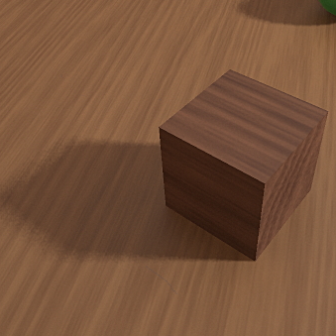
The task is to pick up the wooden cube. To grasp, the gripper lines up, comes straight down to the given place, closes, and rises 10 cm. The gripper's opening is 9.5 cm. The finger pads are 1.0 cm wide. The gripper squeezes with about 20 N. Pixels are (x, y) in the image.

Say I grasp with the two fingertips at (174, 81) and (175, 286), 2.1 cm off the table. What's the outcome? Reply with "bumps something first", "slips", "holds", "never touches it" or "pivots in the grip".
slips
